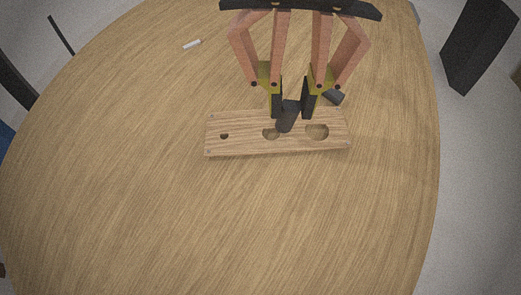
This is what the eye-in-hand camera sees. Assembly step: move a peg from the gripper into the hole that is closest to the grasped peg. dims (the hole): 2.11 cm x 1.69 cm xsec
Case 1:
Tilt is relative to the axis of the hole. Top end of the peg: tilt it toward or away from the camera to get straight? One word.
away

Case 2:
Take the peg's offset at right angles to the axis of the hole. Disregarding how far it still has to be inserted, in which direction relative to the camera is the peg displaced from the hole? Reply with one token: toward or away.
away

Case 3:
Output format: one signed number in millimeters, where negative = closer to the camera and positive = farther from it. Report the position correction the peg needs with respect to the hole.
-7

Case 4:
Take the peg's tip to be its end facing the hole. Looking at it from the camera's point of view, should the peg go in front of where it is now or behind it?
front

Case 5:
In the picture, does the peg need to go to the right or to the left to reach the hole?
It needs to go to the left.

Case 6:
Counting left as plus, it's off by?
-13 mm

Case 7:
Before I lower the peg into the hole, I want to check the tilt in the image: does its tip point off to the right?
No
